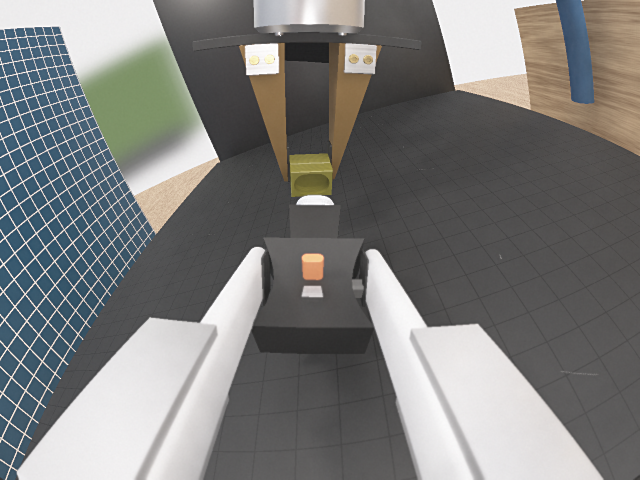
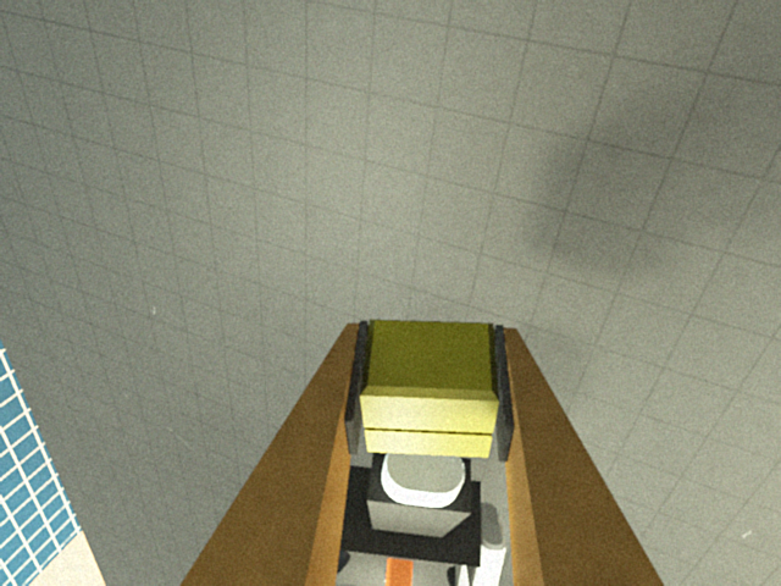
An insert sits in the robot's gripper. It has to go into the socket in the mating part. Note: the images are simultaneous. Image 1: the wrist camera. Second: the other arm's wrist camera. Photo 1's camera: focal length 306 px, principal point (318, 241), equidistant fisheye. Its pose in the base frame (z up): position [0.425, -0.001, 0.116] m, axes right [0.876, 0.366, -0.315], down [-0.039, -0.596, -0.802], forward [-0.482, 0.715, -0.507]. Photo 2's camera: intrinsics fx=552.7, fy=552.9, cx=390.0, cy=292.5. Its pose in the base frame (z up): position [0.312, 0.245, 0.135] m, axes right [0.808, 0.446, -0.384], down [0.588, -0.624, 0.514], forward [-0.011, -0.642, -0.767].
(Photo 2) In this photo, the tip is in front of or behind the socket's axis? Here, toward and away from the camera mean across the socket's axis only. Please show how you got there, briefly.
Photo 2: tip at (425, 466), socket at (428, 416)
Photo 1: tip at (315, 204), socket at (311, 184)
Let g be the gap along the axis, d the offset away from photo 2's camera, and s the offset to the right in photo 2
s ≈ -0.5 mm
In photo 2 it looks 12.4 mm out along the axis: 0.5 g - 0.87 d = 12.4
In photo 1 it looks 11.6 mm out along the axis: 0.56 g + 0.82 d + 0.14 s = 11.6
Solving: g = 22.6 mm, d = -1.2 mm
Answer: In front

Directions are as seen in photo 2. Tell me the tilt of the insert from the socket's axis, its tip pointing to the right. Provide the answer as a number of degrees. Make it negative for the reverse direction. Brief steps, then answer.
Tip at (425, 466)
50 mm back along its center line: (404, 525)
If it were straight, that would be at (423, 535)
The difference has a component of 19.5 px to the left
At about 3.11 px/mm, that's 19.5 / 3.11 = 6.3 mm
Its back end leans asin(6.3 / 50) = 7° that way, so its tip points to the right
Answer: +7

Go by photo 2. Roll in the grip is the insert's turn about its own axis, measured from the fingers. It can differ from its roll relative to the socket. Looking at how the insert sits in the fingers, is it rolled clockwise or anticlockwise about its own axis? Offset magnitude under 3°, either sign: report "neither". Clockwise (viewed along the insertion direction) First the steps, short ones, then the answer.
Across its tip, its midline runs from (386, 461) to (463, 471)
Square in the fingers, that would run from (386, 462) to (463, 470)
So it's rolled about 1° anticlockwise
Answer: neither
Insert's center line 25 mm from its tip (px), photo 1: (314, 237)
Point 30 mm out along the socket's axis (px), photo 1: (317, 214)
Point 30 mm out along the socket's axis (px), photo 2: (426, 474)
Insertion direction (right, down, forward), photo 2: [-0.04, -0.67, -0.74]
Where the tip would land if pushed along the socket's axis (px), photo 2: (426, 421)
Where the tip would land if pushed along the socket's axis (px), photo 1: (311, 182)
